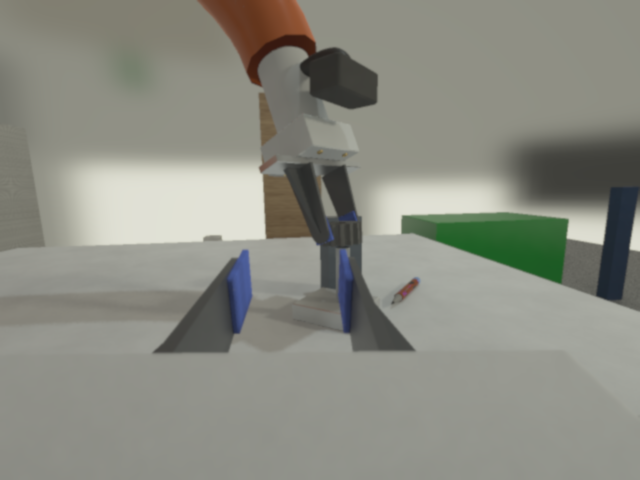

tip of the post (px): (342, 247)
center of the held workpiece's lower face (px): (339, 243)
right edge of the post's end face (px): (350, 247)
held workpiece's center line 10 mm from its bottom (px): (339, 231)
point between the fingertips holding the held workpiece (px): (339, 239)
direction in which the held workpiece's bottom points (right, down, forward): [0.06, 0.99, 0.13]
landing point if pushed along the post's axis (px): (339, 247)
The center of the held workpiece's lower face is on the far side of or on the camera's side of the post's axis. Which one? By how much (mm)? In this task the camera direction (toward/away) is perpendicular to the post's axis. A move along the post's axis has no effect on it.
Unclear from this view: somewhere between 8 mm to the camera's side and 12 mm to the far side. I'd look again from closer, or from another side.
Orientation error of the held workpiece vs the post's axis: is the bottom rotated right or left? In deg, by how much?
3° right
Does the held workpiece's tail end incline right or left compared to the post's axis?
left
